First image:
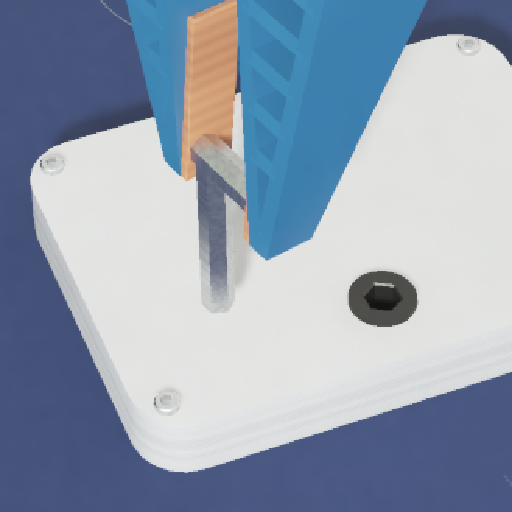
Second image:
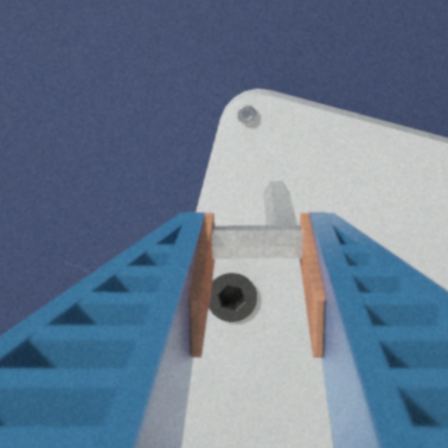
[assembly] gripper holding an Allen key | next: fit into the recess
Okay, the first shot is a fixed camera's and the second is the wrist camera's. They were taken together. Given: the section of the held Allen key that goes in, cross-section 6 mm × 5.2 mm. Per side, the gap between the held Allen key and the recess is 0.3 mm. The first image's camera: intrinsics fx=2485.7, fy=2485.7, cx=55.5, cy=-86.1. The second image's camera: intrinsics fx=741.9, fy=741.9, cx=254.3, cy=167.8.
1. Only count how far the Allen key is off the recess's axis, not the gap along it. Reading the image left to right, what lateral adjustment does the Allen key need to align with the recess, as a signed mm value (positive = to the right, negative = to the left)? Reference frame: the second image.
-11.2 mm
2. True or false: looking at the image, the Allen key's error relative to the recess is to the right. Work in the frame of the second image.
True
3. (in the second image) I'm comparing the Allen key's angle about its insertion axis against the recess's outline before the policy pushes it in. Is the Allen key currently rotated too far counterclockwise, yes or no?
Yes.
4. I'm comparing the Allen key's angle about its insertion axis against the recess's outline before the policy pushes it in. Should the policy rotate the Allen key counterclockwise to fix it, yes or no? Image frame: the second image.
No.
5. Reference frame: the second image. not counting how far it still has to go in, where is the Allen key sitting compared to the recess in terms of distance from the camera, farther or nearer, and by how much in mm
nearer, 28.5 mm
